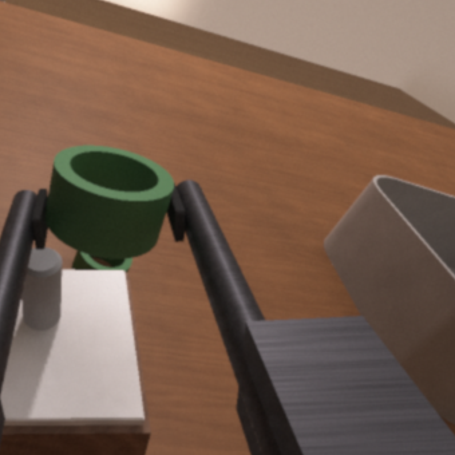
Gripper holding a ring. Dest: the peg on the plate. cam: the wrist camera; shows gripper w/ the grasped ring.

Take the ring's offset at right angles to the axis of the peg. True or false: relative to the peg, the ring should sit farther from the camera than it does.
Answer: True

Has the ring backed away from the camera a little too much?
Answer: No

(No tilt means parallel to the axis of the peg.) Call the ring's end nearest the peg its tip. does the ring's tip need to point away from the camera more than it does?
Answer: yes

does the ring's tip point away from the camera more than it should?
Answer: no

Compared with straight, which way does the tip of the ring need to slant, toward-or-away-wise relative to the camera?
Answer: Away from the camera

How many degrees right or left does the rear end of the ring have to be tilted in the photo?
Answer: 8° left.

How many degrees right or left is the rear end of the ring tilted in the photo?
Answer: 8° right.

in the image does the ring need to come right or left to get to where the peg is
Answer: left
